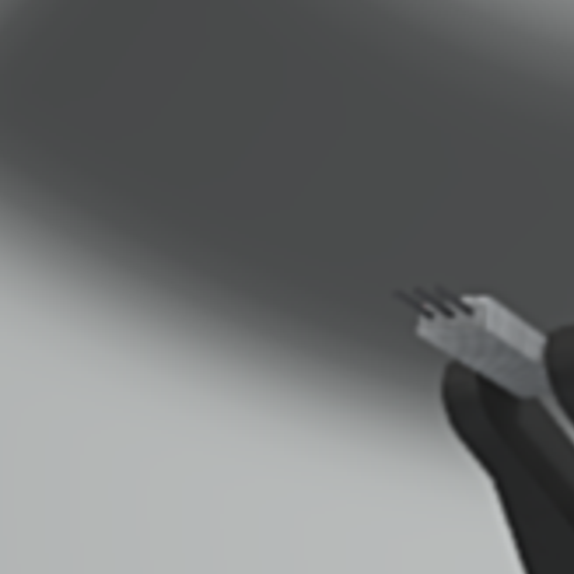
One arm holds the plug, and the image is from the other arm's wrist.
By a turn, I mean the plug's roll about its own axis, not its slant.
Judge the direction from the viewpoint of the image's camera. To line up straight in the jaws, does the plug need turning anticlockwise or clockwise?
Anticlockwise
